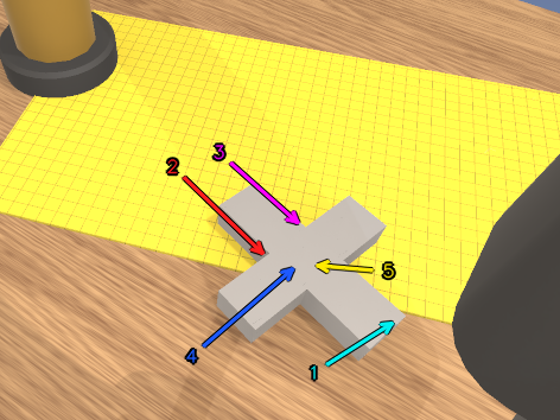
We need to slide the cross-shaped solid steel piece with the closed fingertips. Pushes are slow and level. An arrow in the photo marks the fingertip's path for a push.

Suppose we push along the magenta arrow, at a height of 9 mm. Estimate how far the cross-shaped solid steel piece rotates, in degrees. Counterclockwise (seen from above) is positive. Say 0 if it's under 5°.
0
